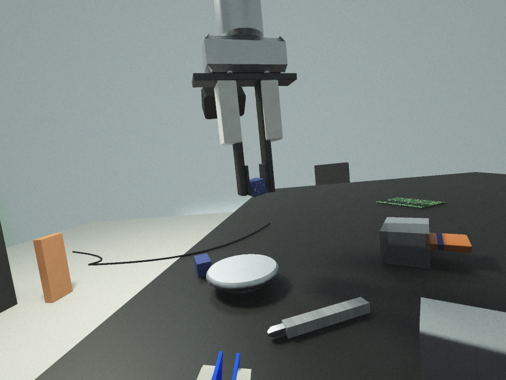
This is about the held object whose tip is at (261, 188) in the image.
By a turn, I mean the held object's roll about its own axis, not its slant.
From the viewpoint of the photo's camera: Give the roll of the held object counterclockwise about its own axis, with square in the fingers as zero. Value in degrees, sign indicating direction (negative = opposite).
+11

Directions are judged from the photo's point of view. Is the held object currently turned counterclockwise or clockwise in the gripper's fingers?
Counterclockwise

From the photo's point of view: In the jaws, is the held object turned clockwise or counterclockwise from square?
Counterclockwise
